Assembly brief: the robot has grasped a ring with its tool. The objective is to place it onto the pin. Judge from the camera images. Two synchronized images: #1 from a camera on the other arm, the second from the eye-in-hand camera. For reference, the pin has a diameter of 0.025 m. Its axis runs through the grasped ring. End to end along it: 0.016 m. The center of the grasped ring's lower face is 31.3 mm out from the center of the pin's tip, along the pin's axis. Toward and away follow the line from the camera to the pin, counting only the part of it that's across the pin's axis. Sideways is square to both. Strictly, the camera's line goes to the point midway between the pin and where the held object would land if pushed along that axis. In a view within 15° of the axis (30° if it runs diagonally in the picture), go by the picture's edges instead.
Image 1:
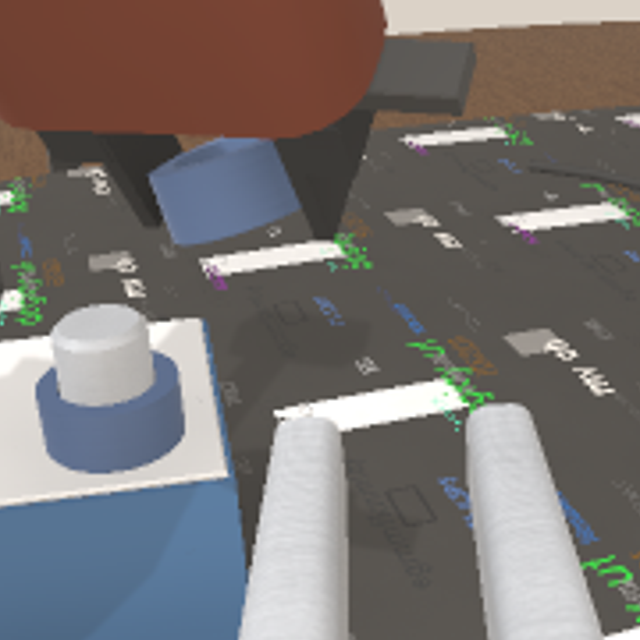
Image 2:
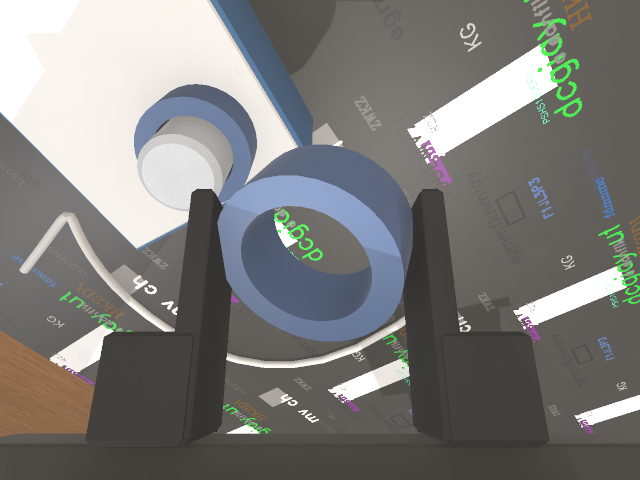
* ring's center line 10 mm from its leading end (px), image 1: (236, 172)
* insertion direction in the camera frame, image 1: [-0.01, 0.86, 0.51]

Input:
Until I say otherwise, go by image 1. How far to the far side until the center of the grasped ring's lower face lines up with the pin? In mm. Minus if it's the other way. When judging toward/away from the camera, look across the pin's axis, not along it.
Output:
18.4
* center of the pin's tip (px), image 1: (97, 322)
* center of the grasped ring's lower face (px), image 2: (328, 226)
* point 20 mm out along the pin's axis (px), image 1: (87, 248)
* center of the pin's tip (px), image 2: (178, 177)
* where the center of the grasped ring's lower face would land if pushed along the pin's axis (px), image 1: (260, 334)
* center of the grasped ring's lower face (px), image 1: (251, 212)

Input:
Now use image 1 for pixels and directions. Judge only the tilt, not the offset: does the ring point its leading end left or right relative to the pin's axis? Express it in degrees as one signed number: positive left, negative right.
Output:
-15

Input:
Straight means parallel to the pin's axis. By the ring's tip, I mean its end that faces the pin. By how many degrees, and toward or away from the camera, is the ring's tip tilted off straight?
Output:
10 degrees, toward the camera.

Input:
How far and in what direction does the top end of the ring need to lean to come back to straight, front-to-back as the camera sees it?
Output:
10° toward the camera
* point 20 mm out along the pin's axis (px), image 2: (155, 212)
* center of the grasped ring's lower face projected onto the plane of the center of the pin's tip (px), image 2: (326, 169)

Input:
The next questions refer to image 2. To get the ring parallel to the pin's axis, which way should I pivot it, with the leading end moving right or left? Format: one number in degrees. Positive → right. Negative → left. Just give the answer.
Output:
-17
